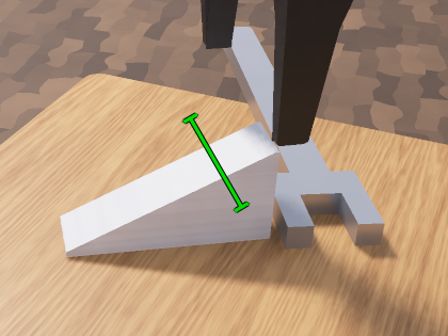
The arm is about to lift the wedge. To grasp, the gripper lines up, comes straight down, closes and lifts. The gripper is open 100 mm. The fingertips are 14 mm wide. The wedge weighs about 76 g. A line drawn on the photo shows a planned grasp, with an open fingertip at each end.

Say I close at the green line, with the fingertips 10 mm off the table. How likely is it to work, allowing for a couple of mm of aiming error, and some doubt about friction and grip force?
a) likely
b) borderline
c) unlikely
c
